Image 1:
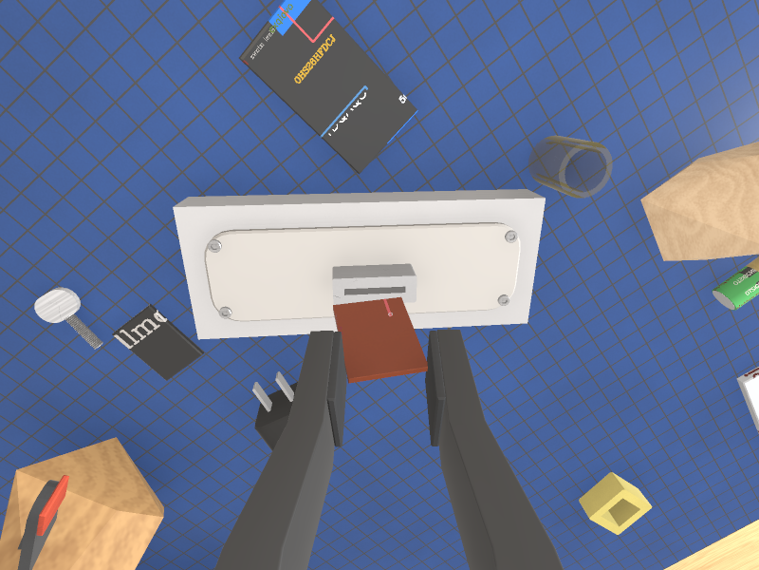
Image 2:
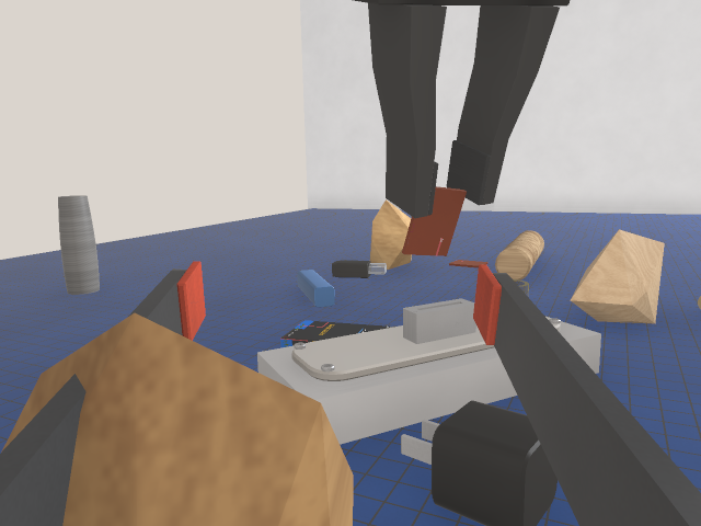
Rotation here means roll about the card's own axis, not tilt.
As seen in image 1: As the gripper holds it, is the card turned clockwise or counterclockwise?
clockwise
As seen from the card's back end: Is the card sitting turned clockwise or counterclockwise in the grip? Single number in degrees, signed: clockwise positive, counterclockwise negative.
3
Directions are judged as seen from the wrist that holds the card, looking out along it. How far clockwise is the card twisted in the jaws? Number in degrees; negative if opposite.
3
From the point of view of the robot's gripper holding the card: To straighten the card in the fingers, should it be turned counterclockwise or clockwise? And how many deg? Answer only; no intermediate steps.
3° counterclockwise
